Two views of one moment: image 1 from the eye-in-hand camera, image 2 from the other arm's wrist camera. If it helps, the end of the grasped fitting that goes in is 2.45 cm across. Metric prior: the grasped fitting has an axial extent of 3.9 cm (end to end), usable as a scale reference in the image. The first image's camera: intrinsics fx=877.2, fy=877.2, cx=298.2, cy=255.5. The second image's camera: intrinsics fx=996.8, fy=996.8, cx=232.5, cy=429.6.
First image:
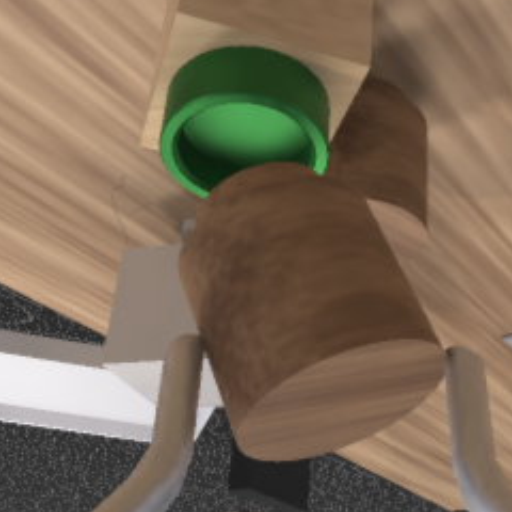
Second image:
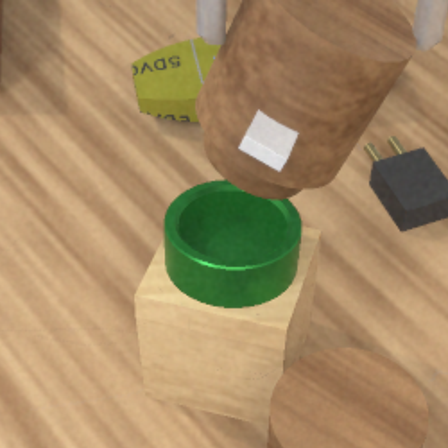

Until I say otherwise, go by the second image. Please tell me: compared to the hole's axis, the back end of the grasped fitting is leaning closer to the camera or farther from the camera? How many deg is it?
Farther, 1°

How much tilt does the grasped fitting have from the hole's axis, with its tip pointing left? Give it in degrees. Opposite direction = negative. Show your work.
Tip at (253, 161)
30 mm back along its center line: (318, 43)
If it were straight, that would be at (261, 31)
The difference has a component of 57.6 px right
At about 5.15 px/mm, that's 57.6 / 5.15 = 11.2 mm
Its back end leans asin(11.2 / 30) = 22° that way, so its tip points left
=> +22

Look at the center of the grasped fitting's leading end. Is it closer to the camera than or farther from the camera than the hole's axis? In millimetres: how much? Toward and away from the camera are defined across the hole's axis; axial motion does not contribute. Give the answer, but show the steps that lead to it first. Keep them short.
The second image: tip at (253, 161), hole at (233, 221)
The first image: tip at (260, 209), hole at (244, 155)
Let g be the gap along the axis, d the offset away from the second image's camera, and s the offset to the right in the second image
s ≈ 3.6 mm
In the second image it looks 12.8 mm out along the axis: 0.77 g + 0.63 d - 0.01 s = 12.8
In the first image it looks 8.9 mm out along the axis: 0.75 g - 0.67 d - 0.01 s = 8.9
Solving: g = 14.4 mm, d = 2.8 mm
=> Farther, 2.8 mm
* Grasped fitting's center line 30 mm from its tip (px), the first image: (322, 354)
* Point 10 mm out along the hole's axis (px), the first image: (240, 197)
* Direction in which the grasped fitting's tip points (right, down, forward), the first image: [-0.34, -0.77, 0.54]
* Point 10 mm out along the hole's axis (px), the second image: (235, 185)
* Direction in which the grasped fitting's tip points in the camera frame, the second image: [-0.41, 0.58, 0.71]
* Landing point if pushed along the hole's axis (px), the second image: (249, 214)
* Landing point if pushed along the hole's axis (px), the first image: (264, 147)

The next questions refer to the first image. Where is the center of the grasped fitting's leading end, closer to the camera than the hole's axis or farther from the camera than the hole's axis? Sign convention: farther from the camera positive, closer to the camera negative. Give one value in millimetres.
-2.7

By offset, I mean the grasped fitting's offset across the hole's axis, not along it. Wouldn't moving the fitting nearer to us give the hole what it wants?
No

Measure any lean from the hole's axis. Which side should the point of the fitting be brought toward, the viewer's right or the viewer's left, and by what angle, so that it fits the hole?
The viewer's right, 22°
